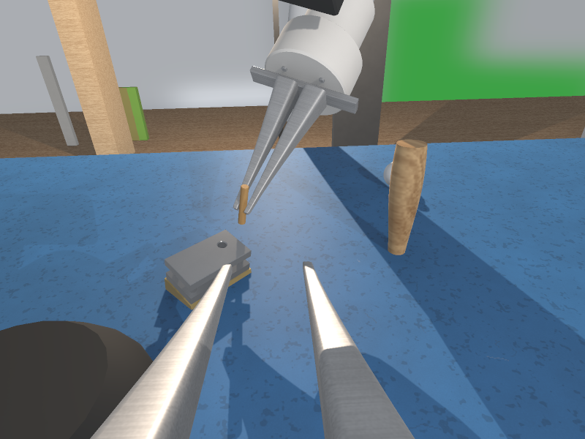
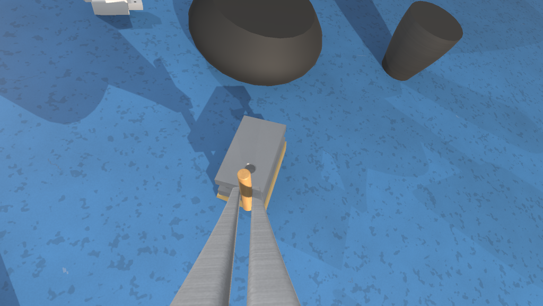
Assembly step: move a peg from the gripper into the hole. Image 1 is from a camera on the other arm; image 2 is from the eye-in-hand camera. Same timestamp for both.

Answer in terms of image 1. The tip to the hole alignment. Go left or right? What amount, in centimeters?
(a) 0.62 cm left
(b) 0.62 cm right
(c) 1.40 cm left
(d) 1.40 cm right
c
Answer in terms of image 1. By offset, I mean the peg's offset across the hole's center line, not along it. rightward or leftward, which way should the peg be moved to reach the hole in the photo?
leftward
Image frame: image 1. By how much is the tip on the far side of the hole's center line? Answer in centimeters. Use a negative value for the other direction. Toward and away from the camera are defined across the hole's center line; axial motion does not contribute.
2.32
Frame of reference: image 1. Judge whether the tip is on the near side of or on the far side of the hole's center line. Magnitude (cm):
Far side, 2.32 cm
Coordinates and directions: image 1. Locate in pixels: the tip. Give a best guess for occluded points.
(241, 222)
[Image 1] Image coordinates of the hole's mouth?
(222, 244)
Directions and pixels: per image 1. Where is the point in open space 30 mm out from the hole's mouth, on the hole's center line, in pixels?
(223, 213)
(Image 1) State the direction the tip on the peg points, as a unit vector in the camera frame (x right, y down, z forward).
[-0.17, 0.77, 0.62]
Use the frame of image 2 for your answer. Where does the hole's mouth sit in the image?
(250, 168)
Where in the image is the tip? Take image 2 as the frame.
(248, 206)
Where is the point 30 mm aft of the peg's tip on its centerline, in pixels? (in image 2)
(244, 179)
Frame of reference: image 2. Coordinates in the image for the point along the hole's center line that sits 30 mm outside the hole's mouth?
(247, 139)
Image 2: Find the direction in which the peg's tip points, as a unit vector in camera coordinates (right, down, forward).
[-0.01, 0.57, 0.82]
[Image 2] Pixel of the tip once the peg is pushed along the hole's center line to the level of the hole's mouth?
(248, 208)
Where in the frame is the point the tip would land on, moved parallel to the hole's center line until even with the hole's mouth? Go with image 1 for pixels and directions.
(241, 226)
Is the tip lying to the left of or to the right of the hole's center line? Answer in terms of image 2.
Left
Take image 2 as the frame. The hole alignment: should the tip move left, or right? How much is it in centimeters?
Right, 0.36 cm
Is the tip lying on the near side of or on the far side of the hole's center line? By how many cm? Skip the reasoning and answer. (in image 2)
Near side, 2.69 cm
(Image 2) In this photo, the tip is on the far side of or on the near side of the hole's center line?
Near side
